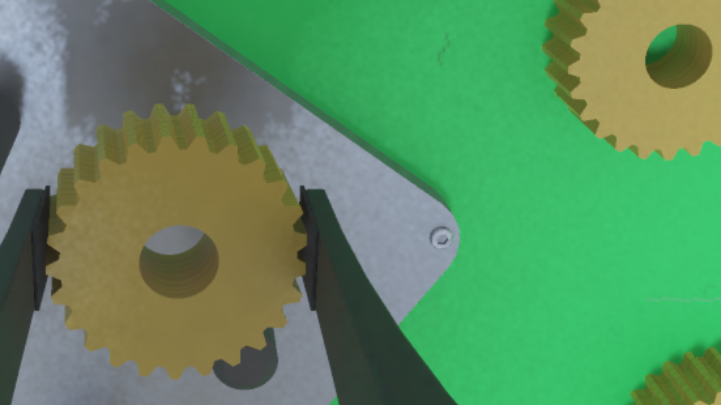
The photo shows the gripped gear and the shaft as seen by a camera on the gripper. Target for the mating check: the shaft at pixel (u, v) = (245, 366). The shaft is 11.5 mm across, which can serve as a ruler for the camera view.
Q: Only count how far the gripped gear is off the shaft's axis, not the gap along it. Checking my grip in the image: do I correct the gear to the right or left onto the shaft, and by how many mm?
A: Right, 11.3 mm

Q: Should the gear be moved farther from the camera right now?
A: Yes

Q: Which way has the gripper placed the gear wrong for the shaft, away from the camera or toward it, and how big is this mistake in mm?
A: Toward the camera, 28.3 mm.

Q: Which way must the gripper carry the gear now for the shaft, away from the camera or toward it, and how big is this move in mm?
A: Away from the camera, 28.3 mm.

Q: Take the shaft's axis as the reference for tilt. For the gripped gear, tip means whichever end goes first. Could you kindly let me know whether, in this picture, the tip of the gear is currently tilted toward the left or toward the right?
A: The tip is tilted toward the left.

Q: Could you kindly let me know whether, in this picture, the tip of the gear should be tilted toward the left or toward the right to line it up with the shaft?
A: The tip should be tilted toward the right.

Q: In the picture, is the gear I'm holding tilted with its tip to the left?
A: Yes
